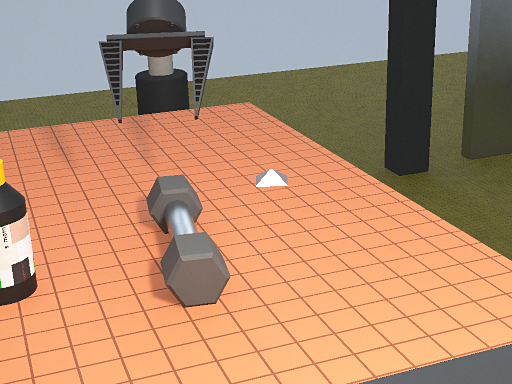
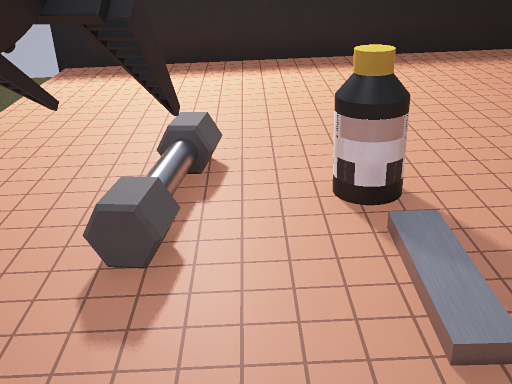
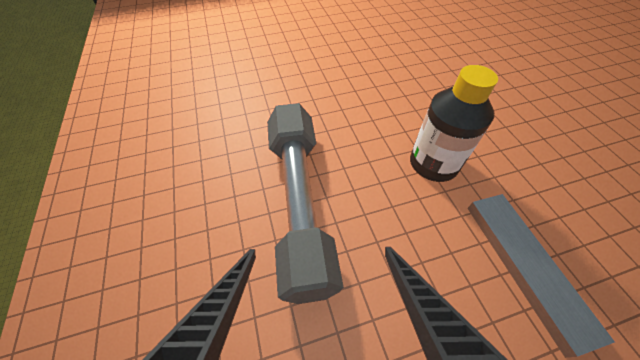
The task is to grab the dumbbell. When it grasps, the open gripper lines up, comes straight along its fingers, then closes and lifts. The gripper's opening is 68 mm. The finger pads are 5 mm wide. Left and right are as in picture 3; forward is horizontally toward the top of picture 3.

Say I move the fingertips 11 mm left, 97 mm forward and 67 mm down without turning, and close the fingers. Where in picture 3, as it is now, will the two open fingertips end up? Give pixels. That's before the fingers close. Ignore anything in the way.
(271, 177) and (346, 175)

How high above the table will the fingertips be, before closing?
32 mm

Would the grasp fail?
Yes
